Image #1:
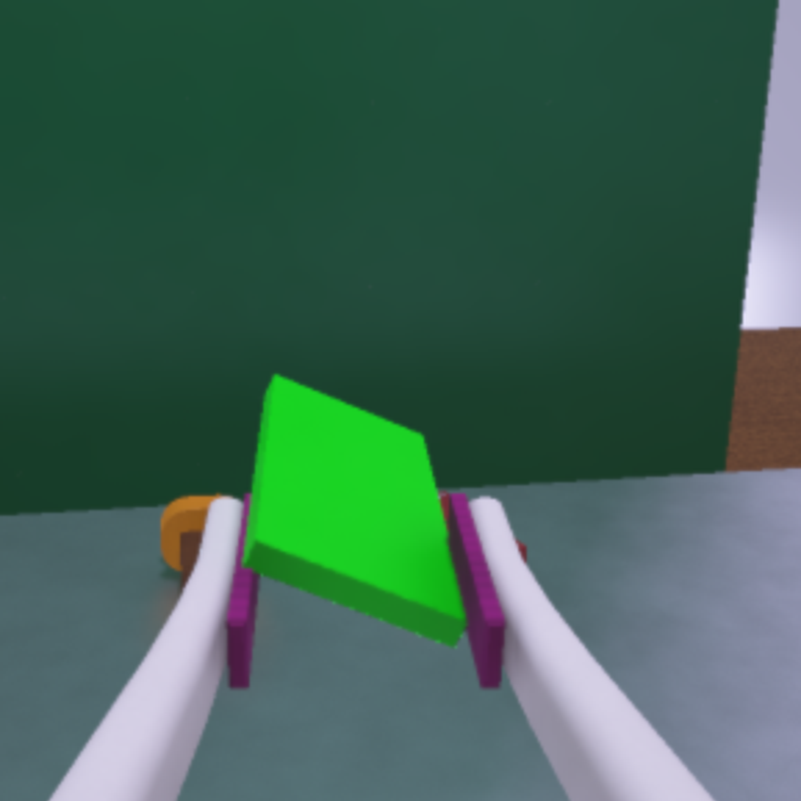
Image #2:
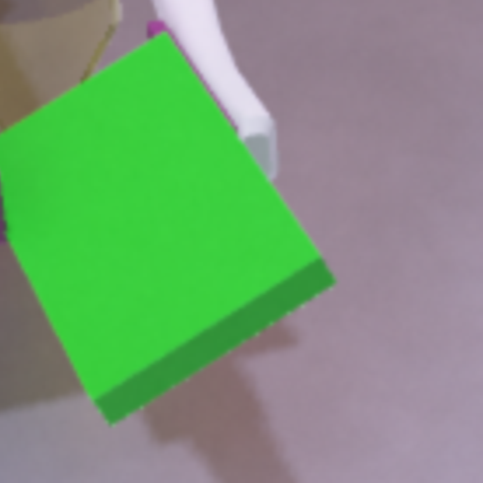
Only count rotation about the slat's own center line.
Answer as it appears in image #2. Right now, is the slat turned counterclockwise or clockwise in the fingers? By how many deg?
Counterclockwise, 24 degrees
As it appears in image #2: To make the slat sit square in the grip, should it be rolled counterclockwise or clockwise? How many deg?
Clockwise, 24 degrees
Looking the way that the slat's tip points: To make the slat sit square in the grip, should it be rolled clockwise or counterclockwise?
Counterclockwise
